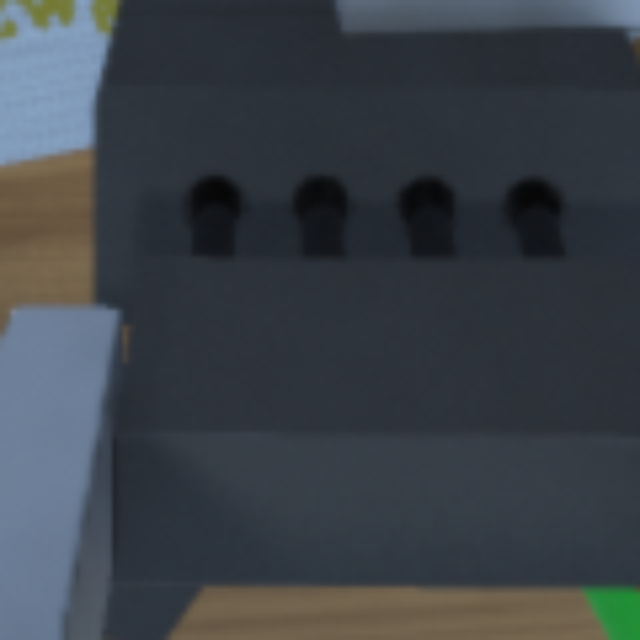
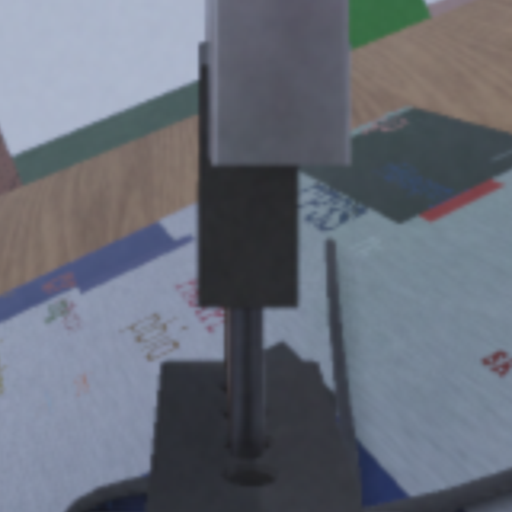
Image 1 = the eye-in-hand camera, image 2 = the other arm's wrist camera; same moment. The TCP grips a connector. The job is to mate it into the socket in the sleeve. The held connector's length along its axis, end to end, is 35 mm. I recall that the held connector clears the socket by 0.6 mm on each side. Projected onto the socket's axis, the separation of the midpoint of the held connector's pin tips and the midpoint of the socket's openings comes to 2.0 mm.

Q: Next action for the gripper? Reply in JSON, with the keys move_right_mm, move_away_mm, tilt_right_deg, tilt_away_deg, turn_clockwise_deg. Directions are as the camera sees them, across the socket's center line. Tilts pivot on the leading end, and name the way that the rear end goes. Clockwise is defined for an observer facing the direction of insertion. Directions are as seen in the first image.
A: {"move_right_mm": -0.1, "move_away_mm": -0.4, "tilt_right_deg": 0, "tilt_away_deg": 0, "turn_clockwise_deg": 0}

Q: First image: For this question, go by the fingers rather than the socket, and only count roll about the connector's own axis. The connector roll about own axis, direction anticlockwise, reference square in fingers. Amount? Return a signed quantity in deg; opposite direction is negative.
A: -0.5
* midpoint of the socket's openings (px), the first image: (374, 208)
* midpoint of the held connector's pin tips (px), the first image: (376, 226)
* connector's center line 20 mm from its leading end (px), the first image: (387, 372)
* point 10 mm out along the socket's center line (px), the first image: (378, 274)
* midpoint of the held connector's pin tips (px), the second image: (242, 405)
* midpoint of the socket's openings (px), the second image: (246, 426)
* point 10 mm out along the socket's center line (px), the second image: (245, 323)
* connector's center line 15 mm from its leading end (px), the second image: (242, 251)
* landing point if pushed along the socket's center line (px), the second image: (242, 426)
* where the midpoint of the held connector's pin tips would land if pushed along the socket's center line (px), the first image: (375, 213)

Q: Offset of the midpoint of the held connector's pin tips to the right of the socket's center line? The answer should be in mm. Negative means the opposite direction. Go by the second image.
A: -0.4
